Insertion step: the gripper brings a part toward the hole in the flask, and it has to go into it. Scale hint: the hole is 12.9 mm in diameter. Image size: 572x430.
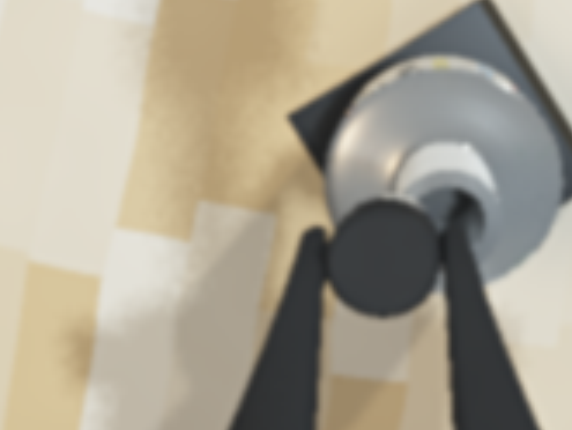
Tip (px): (395, 223)
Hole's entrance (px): (448, 222)
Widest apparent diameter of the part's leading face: 64 px
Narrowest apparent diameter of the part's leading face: 60 px
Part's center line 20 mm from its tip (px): (386, 249)
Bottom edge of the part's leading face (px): (395, 254)
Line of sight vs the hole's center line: 13°
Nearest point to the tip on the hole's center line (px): (448, 222)
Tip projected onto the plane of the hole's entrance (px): (395, 223)
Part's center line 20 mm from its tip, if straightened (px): (392, 252)
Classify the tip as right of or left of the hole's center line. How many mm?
8.9 mm left
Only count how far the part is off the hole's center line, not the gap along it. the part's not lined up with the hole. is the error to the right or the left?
to the left
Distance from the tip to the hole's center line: 8.9 mm
